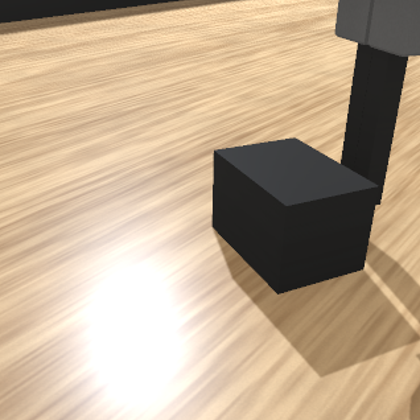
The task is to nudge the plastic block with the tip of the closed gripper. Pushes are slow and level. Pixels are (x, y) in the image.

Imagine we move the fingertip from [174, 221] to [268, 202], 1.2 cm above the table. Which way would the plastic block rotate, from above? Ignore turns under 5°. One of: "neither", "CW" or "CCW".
CW

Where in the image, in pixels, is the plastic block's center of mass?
[287, 208]

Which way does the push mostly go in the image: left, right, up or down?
right
